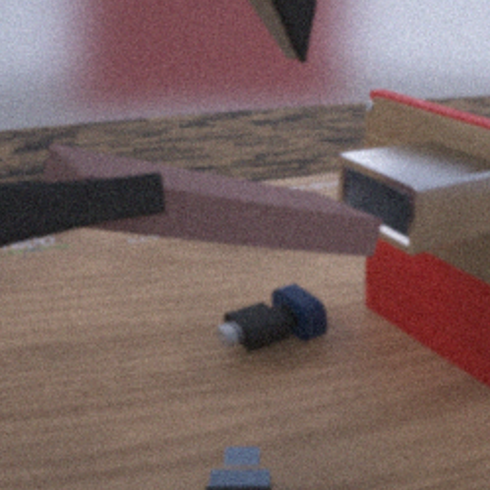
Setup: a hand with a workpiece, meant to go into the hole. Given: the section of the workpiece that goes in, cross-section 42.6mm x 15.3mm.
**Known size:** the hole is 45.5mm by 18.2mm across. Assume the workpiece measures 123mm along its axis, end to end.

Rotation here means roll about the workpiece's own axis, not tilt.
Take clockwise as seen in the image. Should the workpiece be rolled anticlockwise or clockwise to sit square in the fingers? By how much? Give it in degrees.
13° anticlockwise
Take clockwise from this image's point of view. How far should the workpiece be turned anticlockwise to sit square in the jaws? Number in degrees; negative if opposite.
13
